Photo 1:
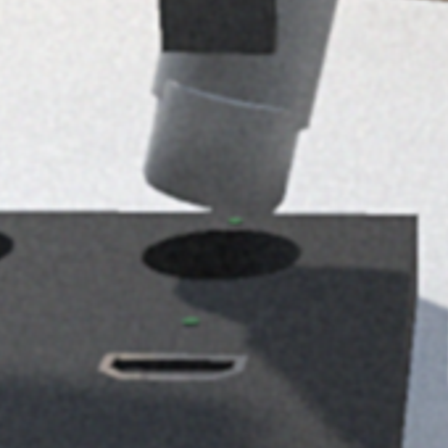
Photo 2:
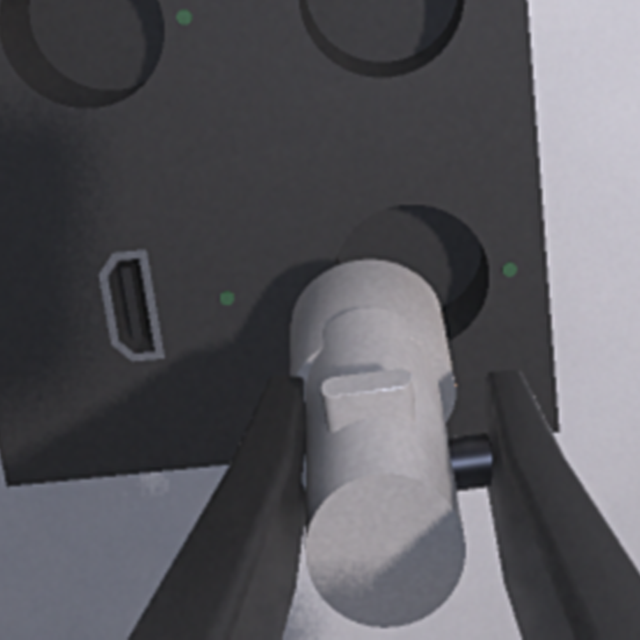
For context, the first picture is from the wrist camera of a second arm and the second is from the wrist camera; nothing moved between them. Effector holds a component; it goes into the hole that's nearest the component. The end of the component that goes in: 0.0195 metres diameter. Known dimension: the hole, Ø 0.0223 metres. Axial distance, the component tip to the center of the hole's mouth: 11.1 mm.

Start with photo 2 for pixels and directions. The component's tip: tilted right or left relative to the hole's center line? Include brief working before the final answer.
Tip at [366, 318]
30 mm back along its center line: [382, 508]
If it were straight, that would be at [361, 454]
The difference has a component of 20.1 px right
At about 9.86 px/mm, that's 20.1 / 9.86 = 2.0 mm
Its tail end leans asin(2.0 / 30) = 4° that way, so its tip points left
=> Left

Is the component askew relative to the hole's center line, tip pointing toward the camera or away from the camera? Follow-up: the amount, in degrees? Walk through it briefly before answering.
Tip at [366, 318]
30 mm back along its center line: [382, 508]
If it were straight, that would be at [361, 454]
The difference has a component of 58.9 px away from the camera
At about 8.79 px/mm, that's 58.9 / 8.79 = 6.7 mm
Its tail end leans asin(6.7 / 30) = 13° that way, so its tip points toward the camera
=> 13° toward

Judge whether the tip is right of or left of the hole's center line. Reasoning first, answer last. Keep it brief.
Tip at [366, 318], hole at [411, 278]
Gap along the axis ≈ 11.1 mm
Pushed straight in, it lands at [367, 282]
Its miss has a component of 44.0 px left
Scale that way ≈ 7.02 px/mm
Offset = 44.0 / 7.02 = 6.3 mm
=> Left
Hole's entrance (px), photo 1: [221, 253]
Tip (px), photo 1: [212, 190]
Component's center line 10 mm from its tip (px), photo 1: [228, 119]
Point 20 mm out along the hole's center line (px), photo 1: [217, 113]
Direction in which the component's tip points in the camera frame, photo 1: [-0.23, 0.95, 0.20]
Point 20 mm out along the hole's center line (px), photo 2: [416, 346]
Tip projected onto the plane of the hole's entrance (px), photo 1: [214, 268]

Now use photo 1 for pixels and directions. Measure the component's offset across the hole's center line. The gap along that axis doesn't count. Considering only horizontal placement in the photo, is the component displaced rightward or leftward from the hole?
It's displaced leftward.
